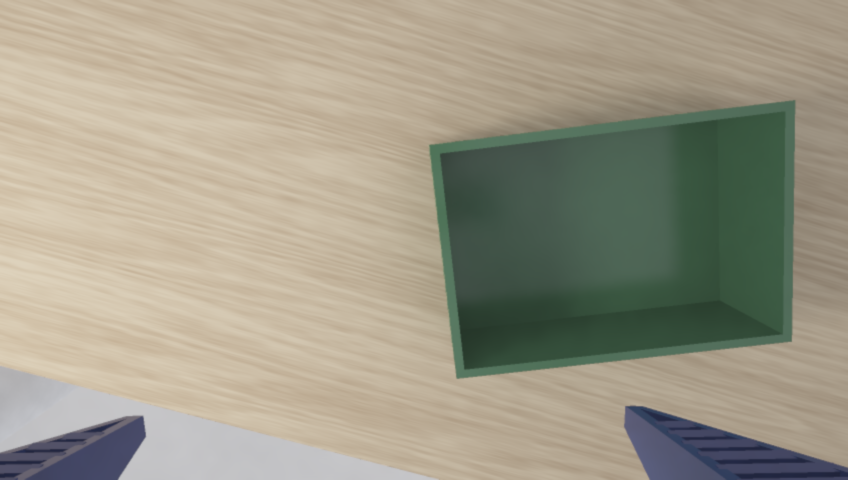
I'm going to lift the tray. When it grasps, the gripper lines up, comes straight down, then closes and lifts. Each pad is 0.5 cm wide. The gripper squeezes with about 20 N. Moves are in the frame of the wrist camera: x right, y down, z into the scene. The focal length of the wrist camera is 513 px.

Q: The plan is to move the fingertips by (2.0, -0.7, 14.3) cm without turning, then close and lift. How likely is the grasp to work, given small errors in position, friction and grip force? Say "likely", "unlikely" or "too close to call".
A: likely

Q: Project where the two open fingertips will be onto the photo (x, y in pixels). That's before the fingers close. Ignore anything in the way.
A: (344, 306) and (550, 301)

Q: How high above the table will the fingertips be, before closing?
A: 2.8 cm

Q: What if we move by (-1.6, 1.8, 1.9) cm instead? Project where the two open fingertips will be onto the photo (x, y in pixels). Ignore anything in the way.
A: (121, 469) and (527, 462)

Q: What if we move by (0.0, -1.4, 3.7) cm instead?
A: (216, 328) and (573, 320)

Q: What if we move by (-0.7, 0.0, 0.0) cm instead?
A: (110, 426) and (592, 417)

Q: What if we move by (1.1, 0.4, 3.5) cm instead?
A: (250, 394) and (614, 387)
